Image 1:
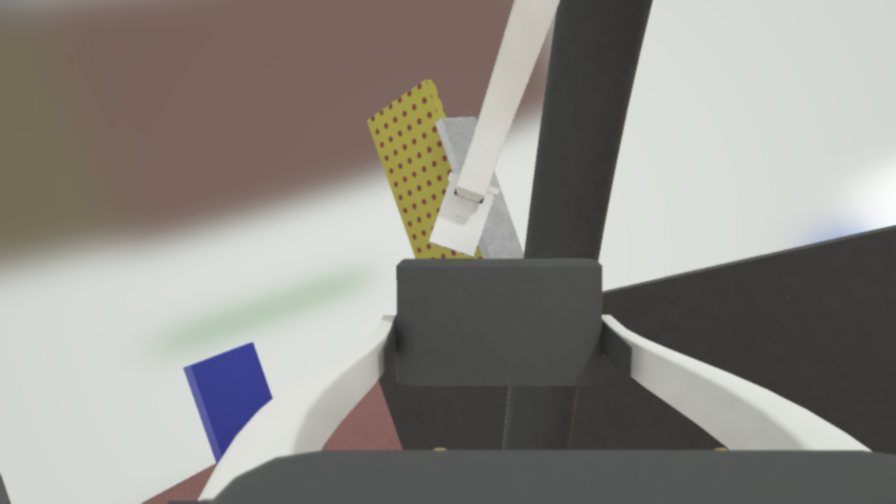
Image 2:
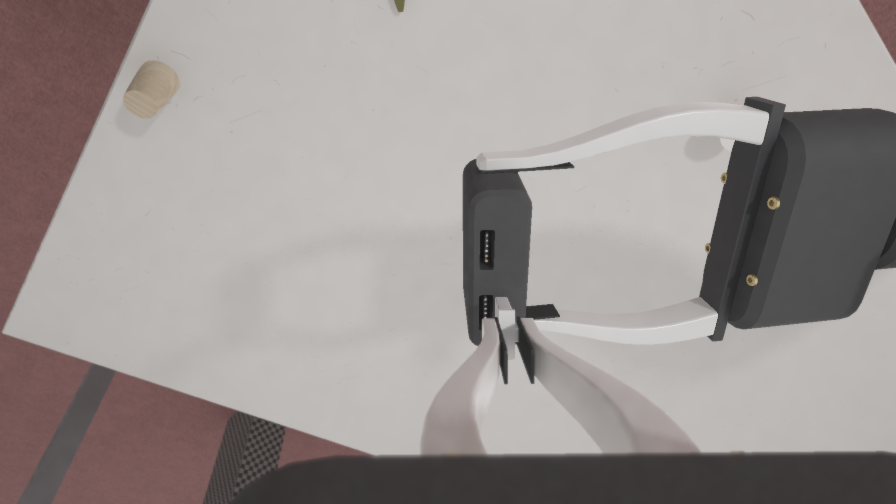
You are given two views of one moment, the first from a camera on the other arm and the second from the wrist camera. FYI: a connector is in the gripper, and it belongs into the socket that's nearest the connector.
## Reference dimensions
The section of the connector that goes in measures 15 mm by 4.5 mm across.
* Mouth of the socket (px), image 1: (450, 258)
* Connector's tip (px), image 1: (450, 249)
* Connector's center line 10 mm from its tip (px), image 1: (461, 220)
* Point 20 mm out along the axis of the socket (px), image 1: (450, 198)
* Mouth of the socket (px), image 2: (485, 313)
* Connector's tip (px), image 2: (501, 317)
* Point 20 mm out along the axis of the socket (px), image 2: (491, 345)
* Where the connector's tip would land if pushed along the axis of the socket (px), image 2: (500, 312)
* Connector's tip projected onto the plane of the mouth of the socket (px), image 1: (450, 259)
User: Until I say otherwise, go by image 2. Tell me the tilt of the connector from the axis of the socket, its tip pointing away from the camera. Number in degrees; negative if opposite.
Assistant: 19
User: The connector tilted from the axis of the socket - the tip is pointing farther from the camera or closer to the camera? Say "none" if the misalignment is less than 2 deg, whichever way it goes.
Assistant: Farther
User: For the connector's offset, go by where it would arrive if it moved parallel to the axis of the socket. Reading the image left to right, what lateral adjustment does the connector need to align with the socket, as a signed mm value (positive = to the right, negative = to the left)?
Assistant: -5 mm
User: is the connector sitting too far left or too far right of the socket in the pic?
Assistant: too far right
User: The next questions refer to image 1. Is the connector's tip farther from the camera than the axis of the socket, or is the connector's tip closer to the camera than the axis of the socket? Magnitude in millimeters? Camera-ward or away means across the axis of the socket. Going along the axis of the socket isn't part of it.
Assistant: 5 mm closer
